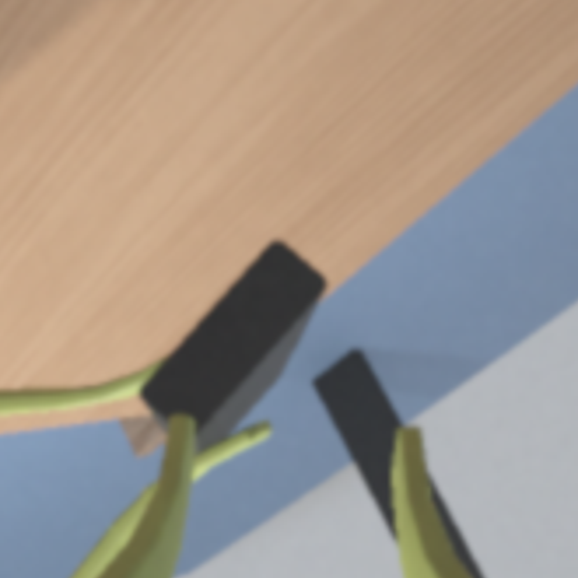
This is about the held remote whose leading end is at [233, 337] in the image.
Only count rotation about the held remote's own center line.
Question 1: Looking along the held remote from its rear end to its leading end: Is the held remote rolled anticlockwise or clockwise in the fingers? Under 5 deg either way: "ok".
Clockwise
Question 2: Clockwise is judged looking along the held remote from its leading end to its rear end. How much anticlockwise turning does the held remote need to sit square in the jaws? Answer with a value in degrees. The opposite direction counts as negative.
-22
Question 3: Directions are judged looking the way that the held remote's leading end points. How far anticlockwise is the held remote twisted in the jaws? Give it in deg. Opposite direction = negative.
-22
